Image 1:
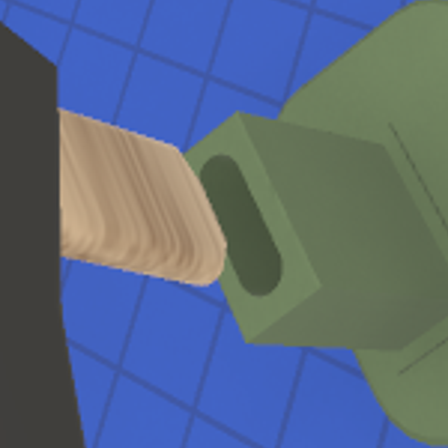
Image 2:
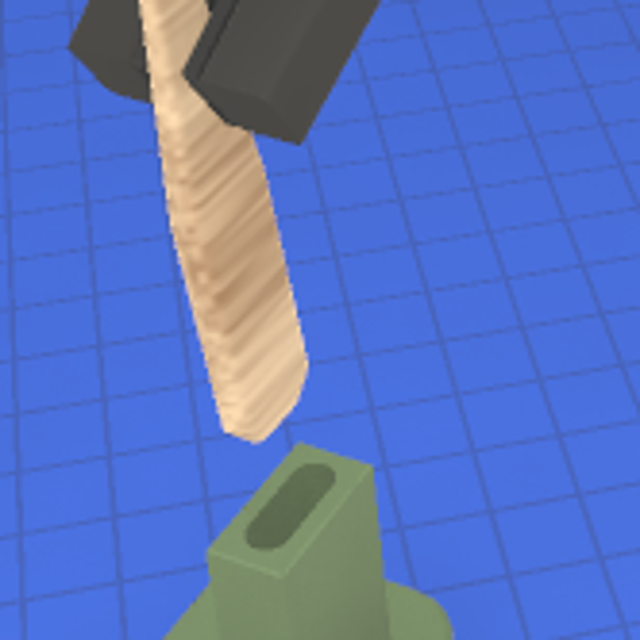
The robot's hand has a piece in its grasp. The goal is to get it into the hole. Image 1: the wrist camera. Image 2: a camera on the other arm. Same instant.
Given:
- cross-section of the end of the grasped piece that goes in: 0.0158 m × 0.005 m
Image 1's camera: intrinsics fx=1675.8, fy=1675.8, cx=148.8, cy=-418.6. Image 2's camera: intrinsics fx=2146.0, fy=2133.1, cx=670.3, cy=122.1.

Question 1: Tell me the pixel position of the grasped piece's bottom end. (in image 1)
(202, 218)
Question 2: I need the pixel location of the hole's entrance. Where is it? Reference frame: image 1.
(239, 223)
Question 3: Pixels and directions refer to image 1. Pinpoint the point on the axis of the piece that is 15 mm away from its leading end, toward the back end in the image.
(128, 198)
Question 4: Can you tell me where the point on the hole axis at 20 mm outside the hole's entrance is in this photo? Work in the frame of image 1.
(135, 208)
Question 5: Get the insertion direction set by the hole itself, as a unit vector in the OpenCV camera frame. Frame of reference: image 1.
[0.59, 0.36, 0.72]
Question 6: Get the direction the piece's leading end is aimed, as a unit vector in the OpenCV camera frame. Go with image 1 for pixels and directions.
[0.53, 0.42, 0.74]
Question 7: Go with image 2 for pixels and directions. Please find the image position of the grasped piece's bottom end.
(271, 418)
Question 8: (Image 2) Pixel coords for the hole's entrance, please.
(290, 505)
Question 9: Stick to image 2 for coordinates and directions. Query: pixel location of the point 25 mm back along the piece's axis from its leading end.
(234, 263)
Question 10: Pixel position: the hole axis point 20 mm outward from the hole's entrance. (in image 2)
(275, 390)
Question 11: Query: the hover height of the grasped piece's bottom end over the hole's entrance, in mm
12
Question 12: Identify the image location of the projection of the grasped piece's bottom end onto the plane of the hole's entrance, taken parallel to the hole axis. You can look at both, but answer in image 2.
(281, 489)
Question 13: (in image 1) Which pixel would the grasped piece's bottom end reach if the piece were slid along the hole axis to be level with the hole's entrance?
(264, 227)
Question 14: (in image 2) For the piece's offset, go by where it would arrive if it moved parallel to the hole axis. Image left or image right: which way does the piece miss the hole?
Image left
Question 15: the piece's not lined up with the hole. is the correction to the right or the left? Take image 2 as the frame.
to the right
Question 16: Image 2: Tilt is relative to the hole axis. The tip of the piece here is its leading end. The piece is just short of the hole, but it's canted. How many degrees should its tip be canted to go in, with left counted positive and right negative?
+4°
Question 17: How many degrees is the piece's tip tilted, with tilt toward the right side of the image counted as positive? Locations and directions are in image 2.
4°
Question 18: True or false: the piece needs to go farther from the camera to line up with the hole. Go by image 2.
False
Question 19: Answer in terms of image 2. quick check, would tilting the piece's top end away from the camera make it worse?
yes
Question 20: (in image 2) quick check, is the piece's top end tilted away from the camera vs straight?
yes
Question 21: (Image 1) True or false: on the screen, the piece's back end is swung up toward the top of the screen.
True
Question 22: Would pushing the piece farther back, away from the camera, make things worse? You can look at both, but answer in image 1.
No
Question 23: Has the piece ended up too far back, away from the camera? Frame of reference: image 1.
No
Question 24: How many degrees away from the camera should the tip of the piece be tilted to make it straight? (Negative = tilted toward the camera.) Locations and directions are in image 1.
-4°
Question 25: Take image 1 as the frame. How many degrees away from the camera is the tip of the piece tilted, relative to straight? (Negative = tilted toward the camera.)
4°
